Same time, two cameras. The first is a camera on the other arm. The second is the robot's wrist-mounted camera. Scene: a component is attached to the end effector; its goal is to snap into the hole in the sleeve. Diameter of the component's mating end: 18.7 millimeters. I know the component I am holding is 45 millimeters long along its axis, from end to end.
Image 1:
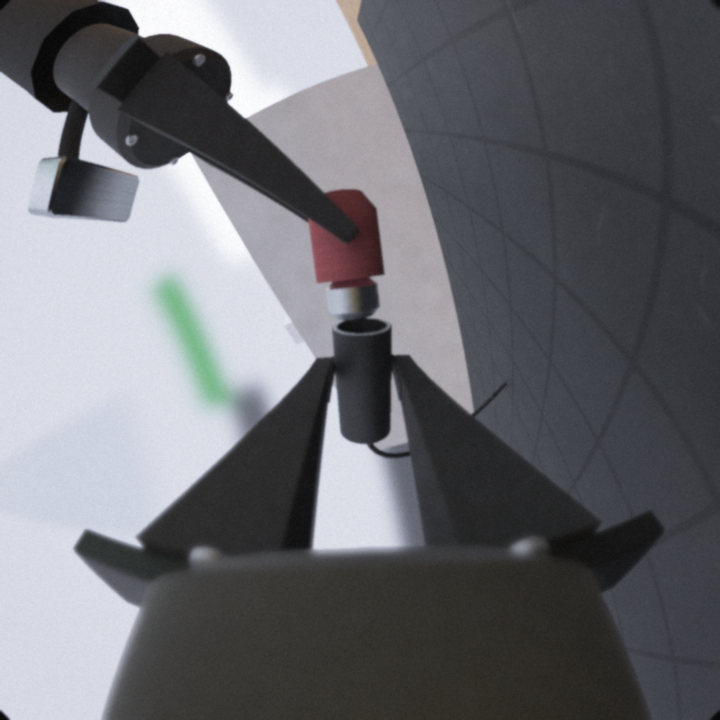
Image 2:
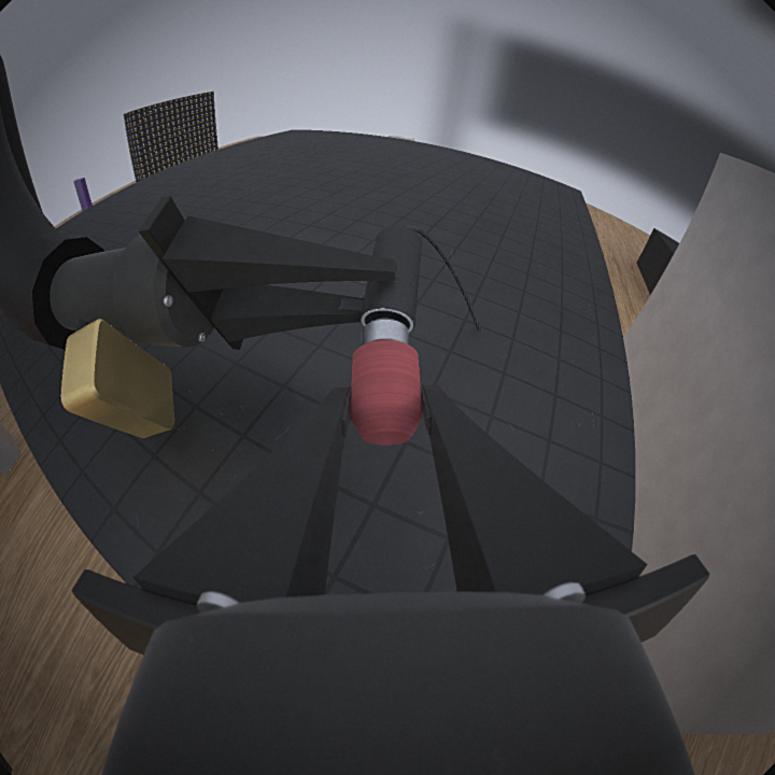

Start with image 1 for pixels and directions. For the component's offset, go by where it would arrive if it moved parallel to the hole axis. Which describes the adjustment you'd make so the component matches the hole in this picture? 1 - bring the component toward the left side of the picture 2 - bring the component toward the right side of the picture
2
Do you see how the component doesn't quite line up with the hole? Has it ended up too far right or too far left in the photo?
It's ended up too far left.
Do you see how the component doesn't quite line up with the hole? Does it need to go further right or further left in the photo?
It needs to go further right.
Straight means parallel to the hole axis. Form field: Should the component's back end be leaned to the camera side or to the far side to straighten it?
The back end should be leaned 8° to the camera side.
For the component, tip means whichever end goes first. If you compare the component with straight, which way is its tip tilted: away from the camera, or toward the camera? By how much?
Toward the camera, 8 degrees
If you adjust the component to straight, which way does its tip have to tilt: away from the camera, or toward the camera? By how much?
Away from the camera, 8 degrees
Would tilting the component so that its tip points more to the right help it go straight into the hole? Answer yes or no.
no
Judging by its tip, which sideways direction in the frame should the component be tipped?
Left
